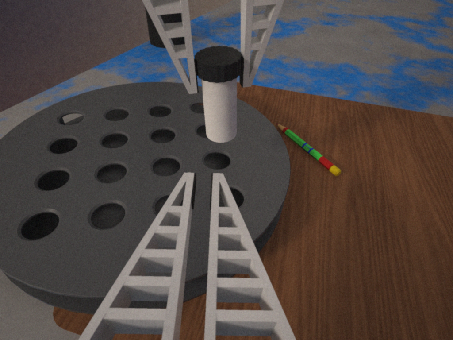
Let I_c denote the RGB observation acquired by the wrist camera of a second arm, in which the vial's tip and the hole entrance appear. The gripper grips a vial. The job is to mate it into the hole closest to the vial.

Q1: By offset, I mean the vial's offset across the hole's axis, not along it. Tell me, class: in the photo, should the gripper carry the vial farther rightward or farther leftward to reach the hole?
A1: It should carry it farther leftward.
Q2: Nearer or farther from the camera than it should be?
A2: nearer
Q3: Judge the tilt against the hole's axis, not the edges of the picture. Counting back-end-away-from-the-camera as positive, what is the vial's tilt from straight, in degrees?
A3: -2 degrees
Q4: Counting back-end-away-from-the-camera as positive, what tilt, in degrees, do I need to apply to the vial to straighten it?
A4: 2 degrees
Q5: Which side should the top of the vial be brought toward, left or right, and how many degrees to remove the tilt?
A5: Right, 4°
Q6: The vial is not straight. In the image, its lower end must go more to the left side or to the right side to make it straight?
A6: left
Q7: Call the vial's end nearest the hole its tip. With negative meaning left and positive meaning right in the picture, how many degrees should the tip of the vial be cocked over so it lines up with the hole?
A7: -4°
